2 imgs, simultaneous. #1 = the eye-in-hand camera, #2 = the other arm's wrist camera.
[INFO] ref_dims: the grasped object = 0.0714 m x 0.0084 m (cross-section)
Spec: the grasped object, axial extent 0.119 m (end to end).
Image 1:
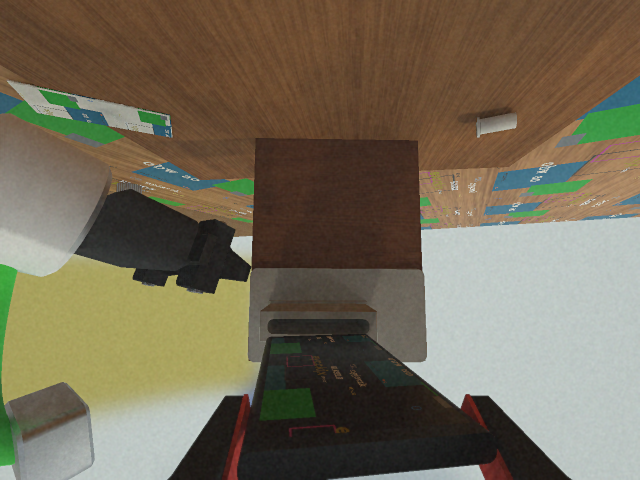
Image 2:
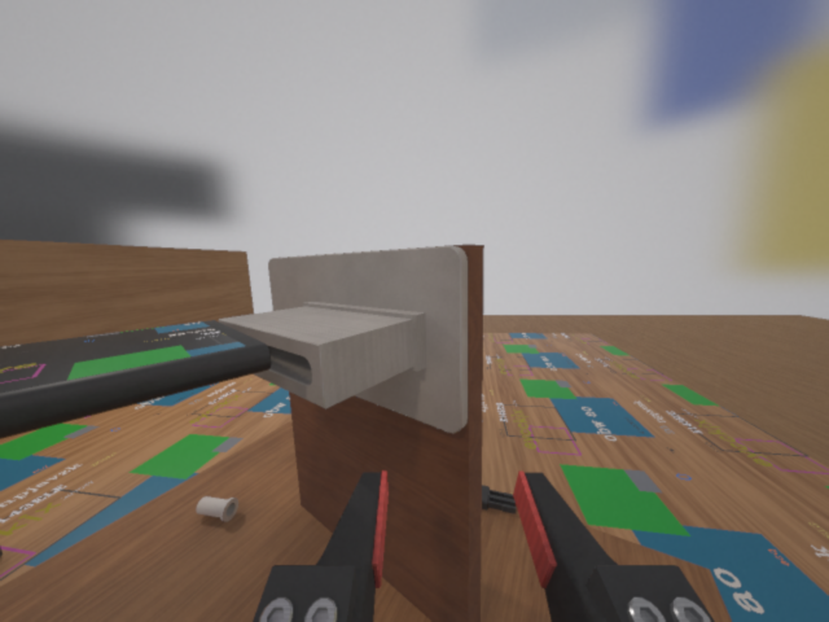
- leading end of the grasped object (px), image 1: [318, 341]
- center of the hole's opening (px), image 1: [318, 326]
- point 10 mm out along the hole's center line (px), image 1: [318, 329]
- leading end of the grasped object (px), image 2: [236, 339]
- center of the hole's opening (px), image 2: [260, 355]
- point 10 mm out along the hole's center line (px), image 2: [233, 362]
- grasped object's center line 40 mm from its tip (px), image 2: [77, 367]
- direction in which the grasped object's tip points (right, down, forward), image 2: [0.70, -0.13, 0.71]
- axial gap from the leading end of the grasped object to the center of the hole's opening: 8 mm
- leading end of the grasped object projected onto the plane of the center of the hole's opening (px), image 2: [258, 335]
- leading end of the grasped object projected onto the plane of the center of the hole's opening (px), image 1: [318, 338]

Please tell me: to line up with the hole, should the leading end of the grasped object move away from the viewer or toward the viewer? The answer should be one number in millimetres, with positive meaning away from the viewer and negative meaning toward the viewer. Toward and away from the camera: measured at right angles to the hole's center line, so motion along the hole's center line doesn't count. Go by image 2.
2

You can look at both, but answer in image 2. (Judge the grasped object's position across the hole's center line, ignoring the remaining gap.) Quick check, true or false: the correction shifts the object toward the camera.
False

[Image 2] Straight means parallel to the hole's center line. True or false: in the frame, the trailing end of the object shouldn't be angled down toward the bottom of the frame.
False

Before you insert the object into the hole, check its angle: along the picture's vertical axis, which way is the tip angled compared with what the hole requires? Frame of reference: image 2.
Down

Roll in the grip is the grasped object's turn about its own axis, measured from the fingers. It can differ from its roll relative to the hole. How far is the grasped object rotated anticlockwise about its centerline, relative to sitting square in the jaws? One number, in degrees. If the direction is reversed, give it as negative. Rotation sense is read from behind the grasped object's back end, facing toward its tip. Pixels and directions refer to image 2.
0

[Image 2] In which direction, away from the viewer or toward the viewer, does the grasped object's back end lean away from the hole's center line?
away

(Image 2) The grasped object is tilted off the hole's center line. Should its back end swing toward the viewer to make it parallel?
yes
